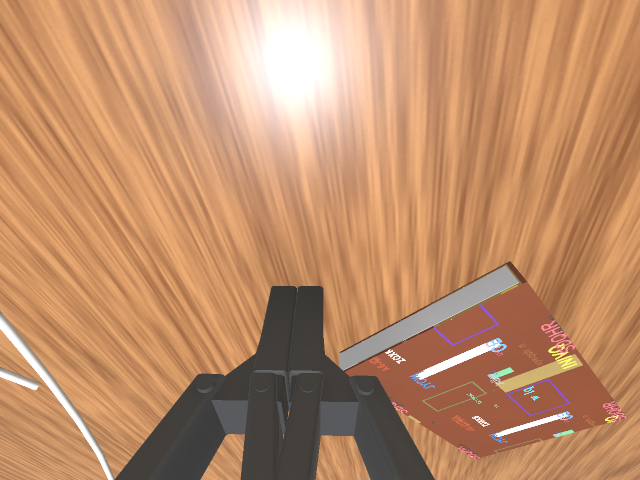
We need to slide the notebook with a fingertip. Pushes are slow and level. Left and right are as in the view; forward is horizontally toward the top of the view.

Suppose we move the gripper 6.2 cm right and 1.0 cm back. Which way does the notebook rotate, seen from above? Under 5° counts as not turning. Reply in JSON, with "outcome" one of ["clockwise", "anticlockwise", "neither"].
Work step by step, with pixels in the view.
The push goes from (298, 306) to (450, 325).
In the view, it goes mostly right.
The center of mass is at (488, 386).
The push's line passes above the center of mass.
Pushing right, above the center of mass, turns it clockwise.
Answer: {"outcome": "clockwise"}
